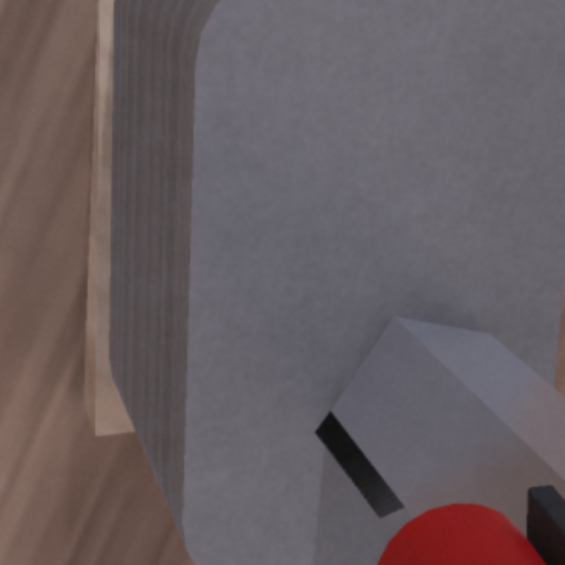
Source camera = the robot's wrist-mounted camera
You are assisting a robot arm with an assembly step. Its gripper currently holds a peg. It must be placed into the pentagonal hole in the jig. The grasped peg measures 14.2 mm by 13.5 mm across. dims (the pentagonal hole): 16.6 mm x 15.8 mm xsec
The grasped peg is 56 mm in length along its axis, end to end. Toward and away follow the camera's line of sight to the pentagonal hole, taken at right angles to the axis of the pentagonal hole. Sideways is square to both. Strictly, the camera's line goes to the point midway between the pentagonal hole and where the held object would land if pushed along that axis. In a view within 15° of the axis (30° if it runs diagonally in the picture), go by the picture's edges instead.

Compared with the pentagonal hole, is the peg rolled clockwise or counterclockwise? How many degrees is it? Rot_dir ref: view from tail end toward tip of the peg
2.8 degrees counterclockwise
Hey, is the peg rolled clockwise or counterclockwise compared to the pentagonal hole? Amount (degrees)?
2.8 degrees counterclockwise
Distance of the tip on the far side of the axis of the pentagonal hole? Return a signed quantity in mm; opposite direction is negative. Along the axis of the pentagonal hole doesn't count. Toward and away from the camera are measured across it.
-2
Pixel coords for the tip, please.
(417, 394)
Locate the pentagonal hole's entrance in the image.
(417, 419)
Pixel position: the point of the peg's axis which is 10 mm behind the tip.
(484, 465)
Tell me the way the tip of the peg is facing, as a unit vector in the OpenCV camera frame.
[-0.24, -0.18, 0.95]
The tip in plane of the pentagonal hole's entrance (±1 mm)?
yes
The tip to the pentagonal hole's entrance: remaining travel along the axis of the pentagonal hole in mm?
0 mm
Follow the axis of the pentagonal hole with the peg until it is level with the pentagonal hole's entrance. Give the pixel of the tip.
(416, 392)
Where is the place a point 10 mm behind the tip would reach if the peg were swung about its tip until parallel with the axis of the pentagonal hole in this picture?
(484, 465)
